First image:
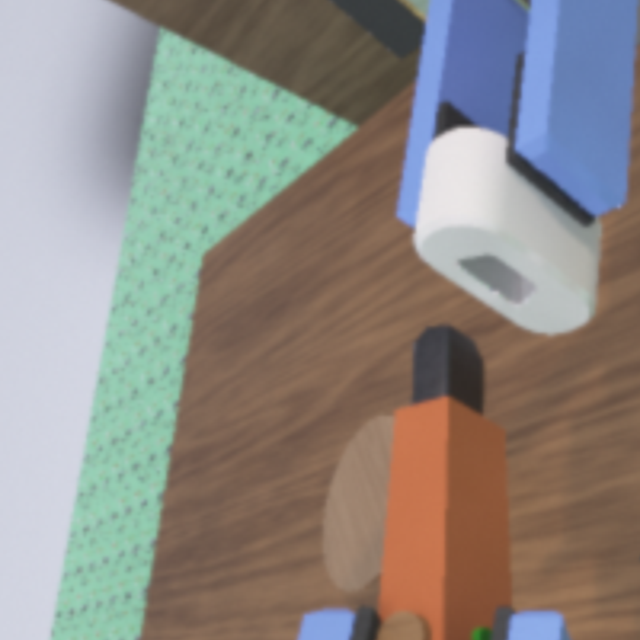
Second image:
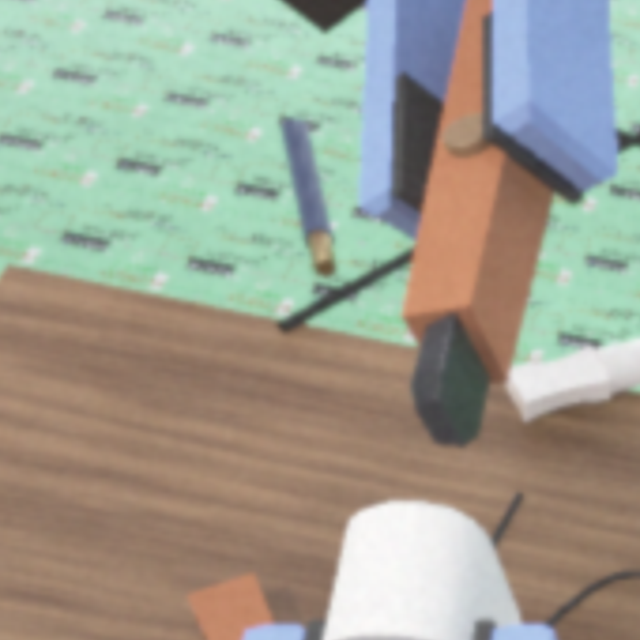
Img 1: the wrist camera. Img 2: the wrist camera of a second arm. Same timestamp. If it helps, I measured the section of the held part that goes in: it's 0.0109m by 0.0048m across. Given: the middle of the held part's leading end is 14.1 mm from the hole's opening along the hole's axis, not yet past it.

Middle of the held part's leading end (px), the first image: [453, 336]
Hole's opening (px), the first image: [500, 278]
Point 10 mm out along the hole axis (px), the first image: [494, 336]
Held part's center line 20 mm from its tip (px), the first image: [450, 473]
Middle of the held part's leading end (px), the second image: [439, 425]
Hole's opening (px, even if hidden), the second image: [439, 566]
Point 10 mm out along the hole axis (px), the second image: [451, 492]
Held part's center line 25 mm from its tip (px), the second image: [472, 280]
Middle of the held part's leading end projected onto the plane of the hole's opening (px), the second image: [420, 530]
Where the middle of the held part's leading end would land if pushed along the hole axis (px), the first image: [464, 251]

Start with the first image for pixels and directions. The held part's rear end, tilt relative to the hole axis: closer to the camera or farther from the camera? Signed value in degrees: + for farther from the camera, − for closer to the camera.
3.7

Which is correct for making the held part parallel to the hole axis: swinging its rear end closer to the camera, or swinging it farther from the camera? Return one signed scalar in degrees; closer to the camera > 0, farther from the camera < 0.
3.7

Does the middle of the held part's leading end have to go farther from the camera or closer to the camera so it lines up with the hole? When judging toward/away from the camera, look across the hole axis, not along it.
Farther

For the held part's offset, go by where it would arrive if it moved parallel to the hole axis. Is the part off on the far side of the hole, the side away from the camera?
No

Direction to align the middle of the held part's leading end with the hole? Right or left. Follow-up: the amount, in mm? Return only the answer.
5.5 mm right

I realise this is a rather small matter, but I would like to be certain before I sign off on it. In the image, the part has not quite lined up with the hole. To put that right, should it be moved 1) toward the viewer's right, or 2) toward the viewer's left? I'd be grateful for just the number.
1

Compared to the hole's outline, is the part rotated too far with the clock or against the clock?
with

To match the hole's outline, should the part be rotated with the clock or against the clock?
against

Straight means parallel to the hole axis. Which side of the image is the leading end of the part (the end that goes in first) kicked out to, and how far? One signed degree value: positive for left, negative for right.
5.1°

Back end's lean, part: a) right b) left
a

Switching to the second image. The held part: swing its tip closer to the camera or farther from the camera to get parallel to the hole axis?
Farther

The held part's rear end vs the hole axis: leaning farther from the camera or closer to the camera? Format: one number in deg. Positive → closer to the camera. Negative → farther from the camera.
-6.1
